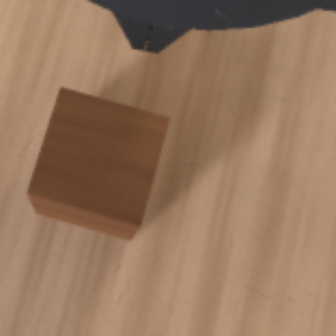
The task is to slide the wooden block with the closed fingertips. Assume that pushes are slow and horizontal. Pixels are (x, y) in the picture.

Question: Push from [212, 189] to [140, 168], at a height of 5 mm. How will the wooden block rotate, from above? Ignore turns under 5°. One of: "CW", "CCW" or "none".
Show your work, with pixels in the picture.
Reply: In the picture, it goes mostly left.
The center of mass is at [98, 169]. Projected to the push's height, it's at [97, 178].
The push's line passes above the center of mass.
Pushing left, above the center of mass, turns it counterclockwise.
Answer: CCW
